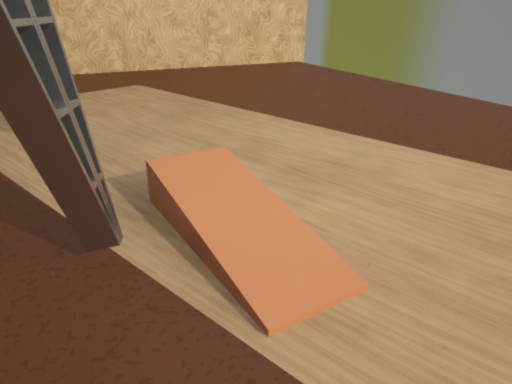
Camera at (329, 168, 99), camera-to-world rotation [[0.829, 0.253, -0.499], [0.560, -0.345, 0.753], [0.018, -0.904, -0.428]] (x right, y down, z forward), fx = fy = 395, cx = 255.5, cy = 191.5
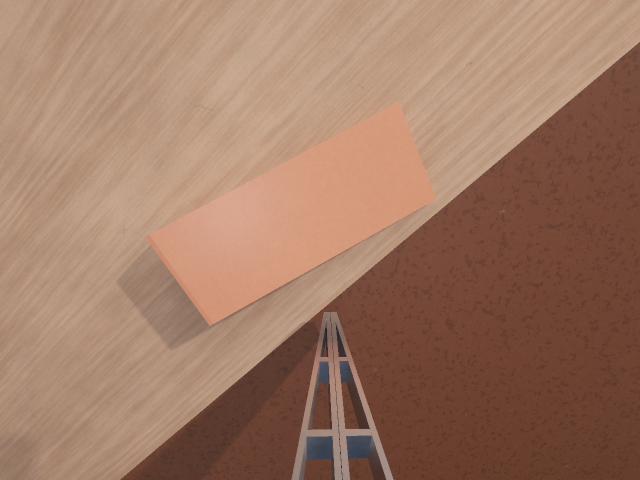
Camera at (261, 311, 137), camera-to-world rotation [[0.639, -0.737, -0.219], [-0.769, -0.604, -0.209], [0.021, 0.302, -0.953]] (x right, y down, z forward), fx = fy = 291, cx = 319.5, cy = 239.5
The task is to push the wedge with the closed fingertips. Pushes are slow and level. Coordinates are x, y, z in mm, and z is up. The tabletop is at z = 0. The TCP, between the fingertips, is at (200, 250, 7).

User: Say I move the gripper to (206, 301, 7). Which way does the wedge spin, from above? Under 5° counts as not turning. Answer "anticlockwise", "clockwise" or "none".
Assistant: clockwise

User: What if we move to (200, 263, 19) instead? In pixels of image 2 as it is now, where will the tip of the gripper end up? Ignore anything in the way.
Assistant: (311, 321)

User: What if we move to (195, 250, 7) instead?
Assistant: (323, 328)
